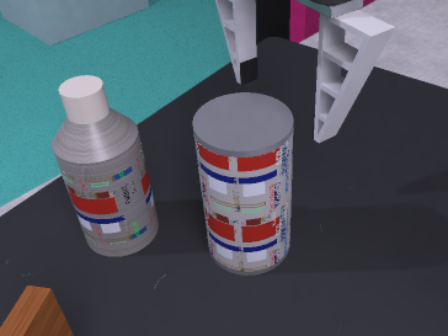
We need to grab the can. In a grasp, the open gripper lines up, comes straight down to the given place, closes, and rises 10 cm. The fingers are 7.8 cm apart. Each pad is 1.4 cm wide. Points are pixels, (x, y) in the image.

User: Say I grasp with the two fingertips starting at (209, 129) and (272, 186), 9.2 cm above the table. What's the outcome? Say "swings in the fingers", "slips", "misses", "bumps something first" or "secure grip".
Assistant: secure grip
